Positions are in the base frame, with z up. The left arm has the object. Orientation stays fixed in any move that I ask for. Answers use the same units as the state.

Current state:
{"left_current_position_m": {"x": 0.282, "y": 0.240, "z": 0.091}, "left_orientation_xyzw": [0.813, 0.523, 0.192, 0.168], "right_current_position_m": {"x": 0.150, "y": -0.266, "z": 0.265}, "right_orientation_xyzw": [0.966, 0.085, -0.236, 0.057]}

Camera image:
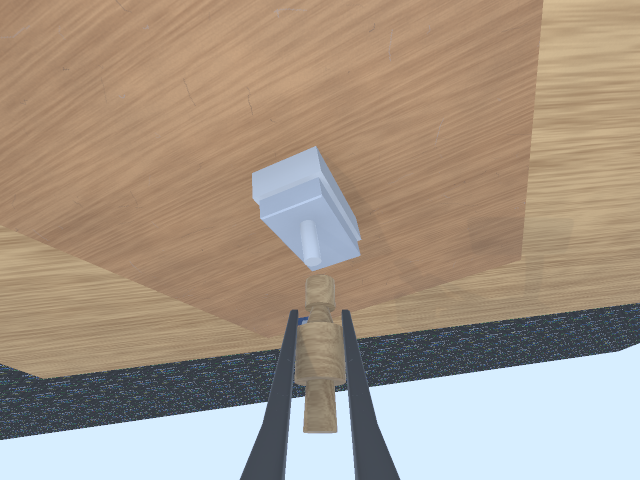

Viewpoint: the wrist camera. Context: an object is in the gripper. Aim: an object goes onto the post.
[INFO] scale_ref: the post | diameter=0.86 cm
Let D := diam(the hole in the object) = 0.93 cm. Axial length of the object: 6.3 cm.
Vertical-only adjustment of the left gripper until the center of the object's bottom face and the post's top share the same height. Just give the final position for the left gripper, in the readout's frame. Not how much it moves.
{"x": 0.282, "y": 0.240, "z": 0.079}
